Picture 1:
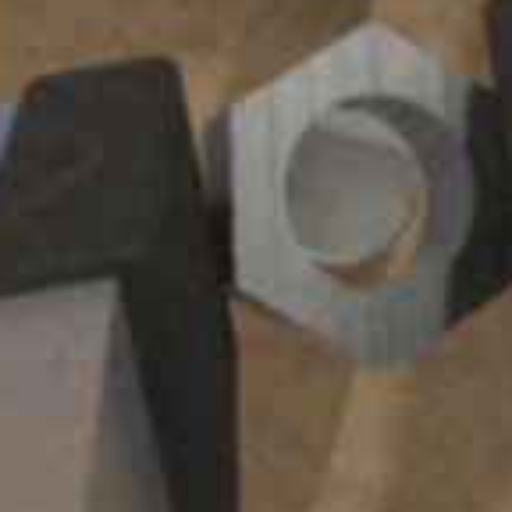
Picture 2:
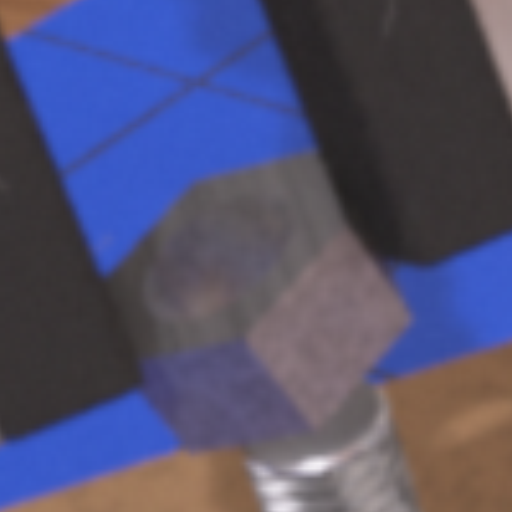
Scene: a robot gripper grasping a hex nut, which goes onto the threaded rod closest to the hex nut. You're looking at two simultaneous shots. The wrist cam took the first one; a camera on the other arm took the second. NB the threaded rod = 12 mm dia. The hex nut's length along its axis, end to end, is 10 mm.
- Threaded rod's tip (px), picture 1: x=339, y=183
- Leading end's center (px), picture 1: x=339, y=199
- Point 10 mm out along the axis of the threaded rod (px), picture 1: x=336, y=177
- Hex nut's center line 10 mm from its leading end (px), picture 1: x=379, y=192
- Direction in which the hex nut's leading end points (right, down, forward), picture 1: [-0.20, 0.23, 0.95]
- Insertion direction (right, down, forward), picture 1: [0.08, 0.22, 0.97]
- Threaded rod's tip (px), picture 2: x=312, y=418
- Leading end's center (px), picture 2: x=288, y=348
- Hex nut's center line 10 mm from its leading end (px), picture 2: x=219, y=257
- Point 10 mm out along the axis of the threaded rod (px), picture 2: x=278, y=313
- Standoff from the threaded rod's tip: 0.0058 m
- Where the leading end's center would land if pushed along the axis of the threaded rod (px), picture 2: x=307, y=408
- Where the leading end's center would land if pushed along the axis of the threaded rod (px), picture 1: x=341, y=202
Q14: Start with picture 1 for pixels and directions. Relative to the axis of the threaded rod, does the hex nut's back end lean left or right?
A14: Right
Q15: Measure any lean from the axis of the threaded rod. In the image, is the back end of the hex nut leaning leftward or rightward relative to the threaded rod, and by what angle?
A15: Rightward, 16°
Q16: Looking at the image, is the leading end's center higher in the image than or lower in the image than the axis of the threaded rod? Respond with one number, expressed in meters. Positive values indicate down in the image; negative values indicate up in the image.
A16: +0.0014
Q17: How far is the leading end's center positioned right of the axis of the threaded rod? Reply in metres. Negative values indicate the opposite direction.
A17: +0.0001
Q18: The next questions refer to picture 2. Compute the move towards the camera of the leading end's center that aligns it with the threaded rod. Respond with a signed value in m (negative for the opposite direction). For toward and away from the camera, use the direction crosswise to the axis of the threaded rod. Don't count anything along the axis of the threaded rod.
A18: +0.0014
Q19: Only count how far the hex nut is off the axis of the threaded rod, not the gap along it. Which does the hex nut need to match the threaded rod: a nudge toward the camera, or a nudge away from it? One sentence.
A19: It needs a nudge toward the camera.
